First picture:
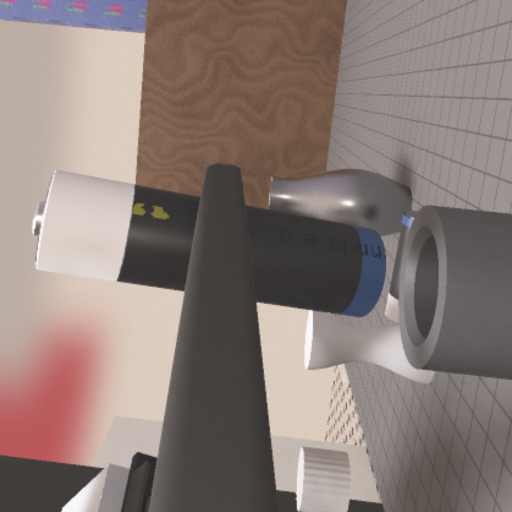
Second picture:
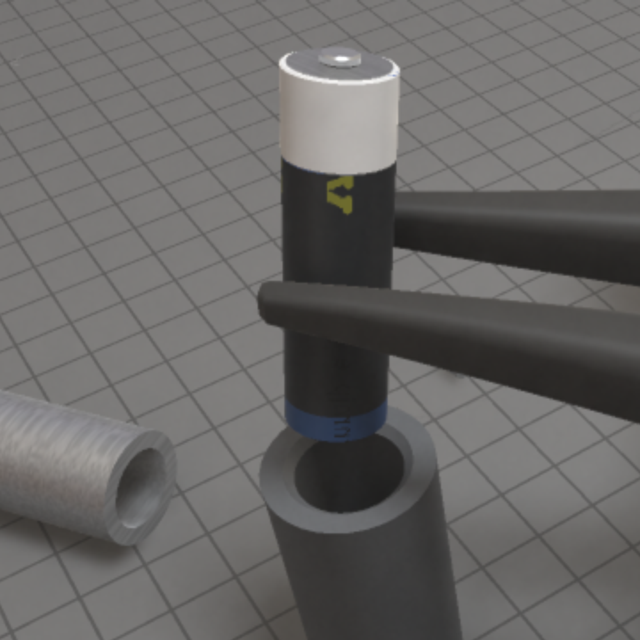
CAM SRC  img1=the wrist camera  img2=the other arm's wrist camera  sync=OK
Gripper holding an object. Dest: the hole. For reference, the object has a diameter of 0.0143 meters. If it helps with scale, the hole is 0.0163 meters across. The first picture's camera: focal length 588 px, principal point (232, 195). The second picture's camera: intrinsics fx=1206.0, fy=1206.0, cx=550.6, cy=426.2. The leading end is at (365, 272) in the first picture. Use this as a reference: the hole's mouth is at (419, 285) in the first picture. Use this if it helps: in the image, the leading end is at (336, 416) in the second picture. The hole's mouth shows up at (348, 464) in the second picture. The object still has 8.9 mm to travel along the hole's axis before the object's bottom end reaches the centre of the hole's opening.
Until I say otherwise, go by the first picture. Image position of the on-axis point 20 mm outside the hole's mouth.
(295, 271)

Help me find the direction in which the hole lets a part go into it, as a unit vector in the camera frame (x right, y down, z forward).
[0.99, 0.10, -0.04]

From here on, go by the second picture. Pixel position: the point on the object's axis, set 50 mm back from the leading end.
(339, 63)

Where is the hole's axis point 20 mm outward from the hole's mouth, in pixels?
(325, 364)

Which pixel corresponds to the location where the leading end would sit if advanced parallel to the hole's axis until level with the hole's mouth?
(345, 458)

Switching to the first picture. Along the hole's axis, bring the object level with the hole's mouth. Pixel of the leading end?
(421, 278)

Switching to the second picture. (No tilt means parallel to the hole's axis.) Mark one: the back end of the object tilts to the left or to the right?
right

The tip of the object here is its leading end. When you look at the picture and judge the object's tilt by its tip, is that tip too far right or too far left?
The tip is too far left.

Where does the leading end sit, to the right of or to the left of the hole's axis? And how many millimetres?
left, 0.2 mm

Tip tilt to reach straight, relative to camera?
12° away from the camera.

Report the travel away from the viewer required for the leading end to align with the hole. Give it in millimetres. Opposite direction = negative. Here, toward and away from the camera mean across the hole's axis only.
-1.2

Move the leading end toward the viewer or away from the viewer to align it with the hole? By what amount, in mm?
toward, 1.2 mm

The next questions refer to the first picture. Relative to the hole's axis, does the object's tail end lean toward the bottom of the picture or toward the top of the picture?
up
